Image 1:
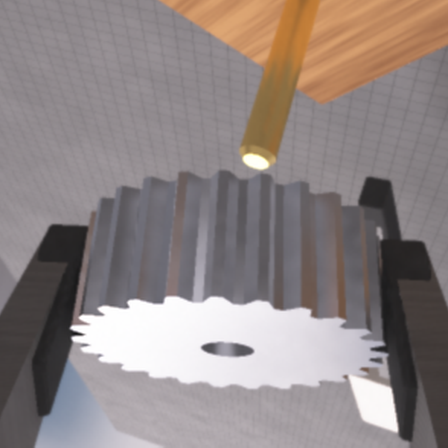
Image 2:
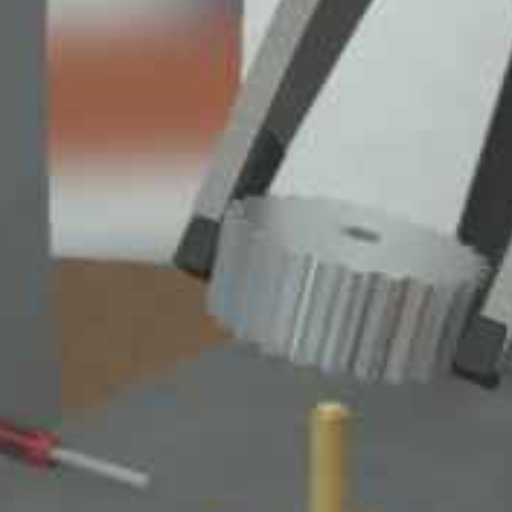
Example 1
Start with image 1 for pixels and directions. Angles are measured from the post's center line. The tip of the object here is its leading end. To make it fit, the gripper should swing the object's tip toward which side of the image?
Right

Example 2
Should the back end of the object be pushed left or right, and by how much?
Left, 13°

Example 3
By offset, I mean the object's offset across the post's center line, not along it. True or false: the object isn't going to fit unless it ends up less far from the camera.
False

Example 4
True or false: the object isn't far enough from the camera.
True
